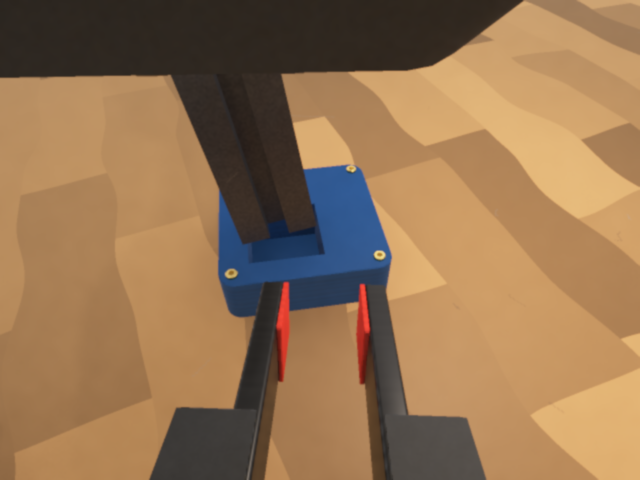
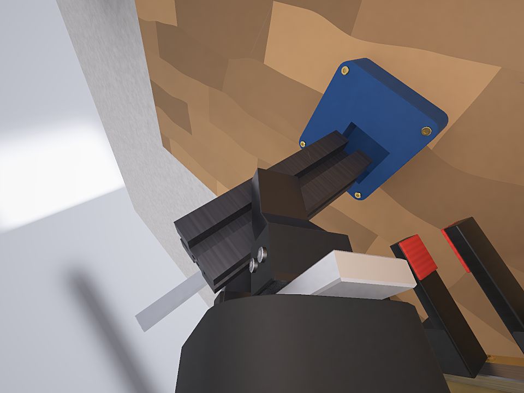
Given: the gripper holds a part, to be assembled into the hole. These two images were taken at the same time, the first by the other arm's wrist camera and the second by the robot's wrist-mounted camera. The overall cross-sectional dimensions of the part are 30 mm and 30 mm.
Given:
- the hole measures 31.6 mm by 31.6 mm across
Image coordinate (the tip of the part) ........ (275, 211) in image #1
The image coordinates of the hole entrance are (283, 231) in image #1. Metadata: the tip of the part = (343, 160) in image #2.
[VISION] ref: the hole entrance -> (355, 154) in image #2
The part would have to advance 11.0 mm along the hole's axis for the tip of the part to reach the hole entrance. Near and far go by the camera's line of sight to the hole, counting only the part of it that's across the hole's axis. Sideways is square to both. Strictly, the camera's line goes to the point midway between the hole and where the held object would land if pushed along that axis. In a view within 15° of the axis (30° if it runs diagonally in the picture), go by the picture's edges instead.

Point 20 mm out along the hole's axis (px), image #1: (279, 196)
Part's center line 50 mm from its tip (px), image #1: (240, 101)
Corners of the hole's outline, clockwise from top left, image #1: (245, 211), (314, 203), (325, 254), (248, 263)
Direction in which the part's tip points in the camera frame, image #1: [0.16, 0.67, 0.72]
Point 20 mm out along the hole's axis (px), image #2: (340, 164)
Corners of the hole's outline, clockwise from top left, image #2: (351, 121), (390, 153), (358, 184), (327, 155)
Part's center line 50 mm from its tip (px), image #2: (290, 196)
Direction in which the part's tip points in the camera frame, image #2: [0.76, -0.48, 0.44]
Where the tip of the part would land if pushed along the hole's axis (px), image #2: (351, 155)
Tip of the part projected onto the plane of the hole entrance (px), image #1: (277, 229)

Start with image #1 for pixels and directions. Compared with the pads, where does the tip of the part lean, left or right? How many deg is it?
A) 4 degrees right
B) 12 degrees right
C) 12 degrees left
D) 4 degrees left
B

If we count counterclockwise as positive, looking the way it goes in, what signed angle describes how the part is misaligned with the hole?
3°

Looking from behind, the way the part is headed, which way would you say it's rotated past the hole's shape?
Counterclockwise.

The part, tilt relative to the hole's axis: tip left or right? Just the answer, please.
Right

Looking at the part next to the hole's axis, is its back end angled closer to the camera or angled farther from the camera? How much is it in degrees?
Farther, 2 degrees

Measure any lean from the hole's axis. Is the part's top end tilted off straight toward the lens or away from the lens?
Away from the lens, 2 degrees.

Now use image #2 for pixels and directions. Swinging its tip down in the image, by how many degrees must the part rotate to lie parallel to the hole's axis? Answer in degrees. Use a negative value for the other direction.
0
